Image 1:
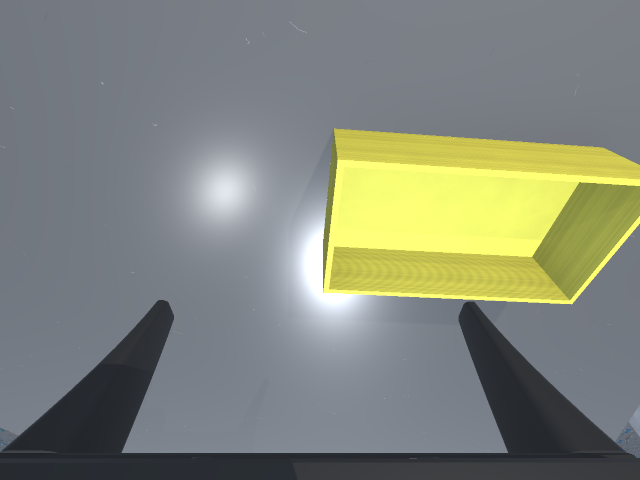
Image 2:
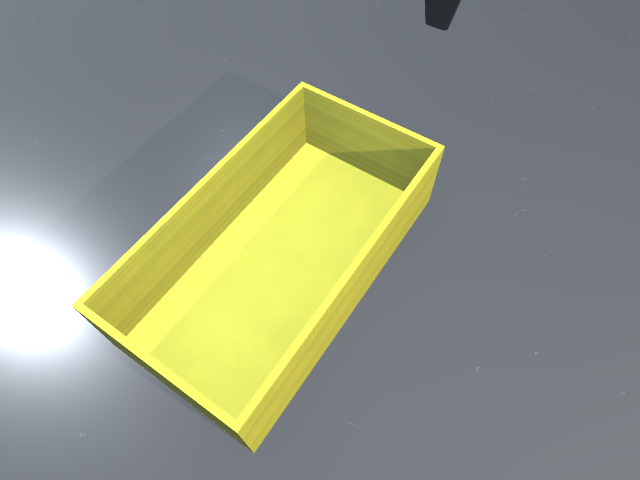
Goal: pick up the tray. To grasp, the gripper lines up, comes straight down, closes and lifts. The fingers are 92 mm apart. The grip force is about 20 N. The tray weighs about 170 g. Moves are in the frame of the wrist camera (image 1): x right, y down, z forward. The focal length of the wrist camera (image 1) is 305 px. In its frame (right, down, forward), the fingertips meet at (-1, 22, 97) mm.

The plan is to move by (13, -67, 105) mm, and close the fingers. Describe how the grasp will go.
It's held firmly, and lifts cleanly.

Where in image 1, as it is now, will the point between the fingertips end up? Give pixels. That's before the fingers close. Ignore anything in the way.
(338, 171)

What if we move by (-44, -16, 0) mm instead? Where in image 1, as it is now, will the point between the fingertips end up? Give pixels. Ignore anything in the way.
(177, 258)

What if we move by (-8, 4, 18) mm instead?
(295, 309)

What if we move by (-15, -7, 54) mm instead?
(287, 269)

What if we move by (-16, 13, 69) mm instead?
(287, 304)
